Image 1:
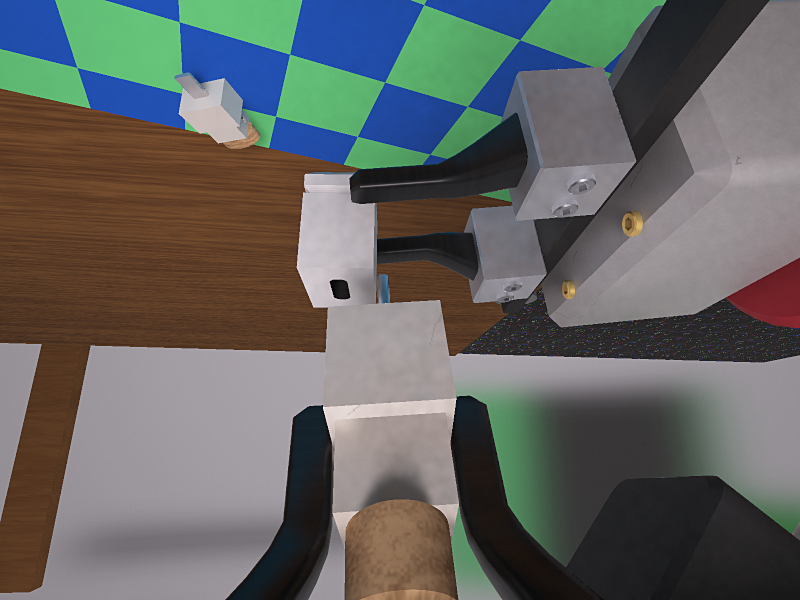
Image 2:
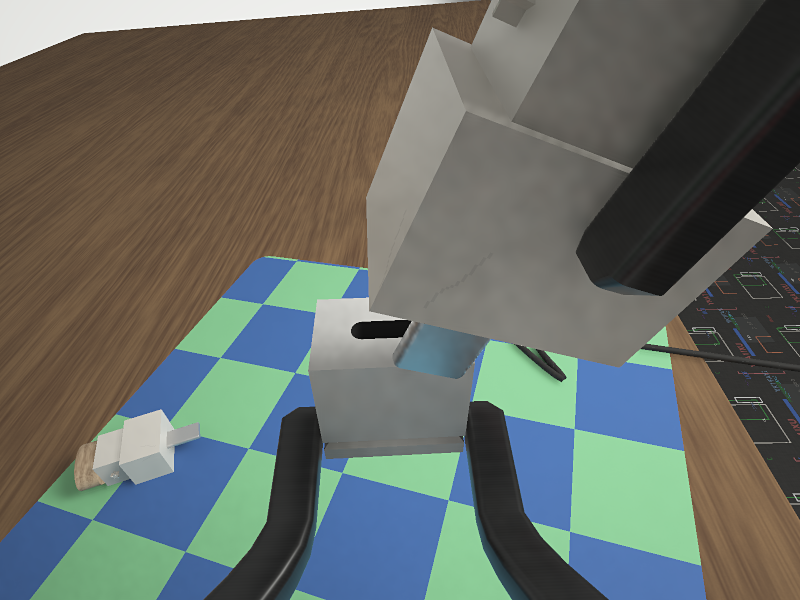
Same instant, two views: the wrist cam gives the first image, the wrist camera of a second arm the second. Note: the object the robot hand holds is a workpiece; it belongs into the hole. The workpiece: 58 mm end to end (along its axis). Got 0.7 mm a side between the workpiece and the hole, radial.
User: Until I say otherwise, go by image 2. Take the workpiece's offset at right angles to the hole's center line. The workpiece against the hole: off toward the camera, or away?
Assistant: toward the camera
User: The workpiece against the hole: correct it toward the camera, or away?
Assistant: away
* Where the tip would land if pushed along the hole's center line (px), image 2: [426, 376]
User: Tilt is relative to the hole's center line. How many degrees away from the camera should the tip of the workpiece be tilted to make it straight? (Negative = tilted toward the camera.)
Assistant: -2°
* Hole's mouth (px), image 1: [340, 289]
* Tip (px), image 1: [383, 290]
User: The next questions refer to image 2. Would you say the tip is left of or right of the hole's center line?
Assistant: Right
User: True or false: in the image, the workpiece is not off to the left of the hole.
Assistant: True
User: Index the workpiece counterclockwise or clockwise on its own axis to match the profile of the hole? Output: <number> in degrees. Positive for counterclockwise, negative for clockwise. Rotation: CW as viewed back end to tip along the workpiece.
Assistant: -2
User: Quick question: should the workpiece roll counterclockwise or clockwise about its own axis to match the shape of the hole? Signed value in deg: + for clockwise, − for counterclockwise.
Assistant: 2
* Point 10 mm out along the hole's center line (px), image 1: [338, 333]
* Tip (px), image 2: [427, 366]
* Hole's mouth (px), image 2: [390, 329]
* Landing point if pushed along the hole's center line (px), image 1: [383, 282]
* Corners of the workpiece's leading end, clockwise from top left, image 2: [392, 353], [458, 366], [461, 379], [393, 366]
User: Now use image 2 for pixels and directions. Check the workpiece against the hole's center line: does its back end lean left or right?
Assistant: Right
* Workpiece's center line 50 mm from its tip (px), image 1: [398, 549]
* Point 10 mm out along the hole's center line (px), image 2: [388, 275]
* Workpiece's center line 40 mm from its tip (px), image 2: [630, 63]
